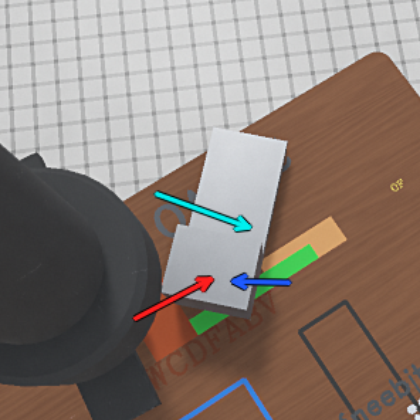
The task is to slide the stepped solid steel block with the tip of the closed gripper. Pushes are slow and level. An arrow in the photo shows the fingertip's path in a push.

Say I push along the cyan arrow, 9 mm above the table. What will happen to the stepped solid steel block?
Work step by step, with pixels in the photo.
The push goes from (156, 194) to (248, 227).
In the photo, it goes mostly right.
The center of mass is at (225, 240).
The push's line passes above the center of mass.
Pushing right, above the center of mass, turns it clockwise.
Answer: It slides, and turns clockwise by about 35° (seen from above).
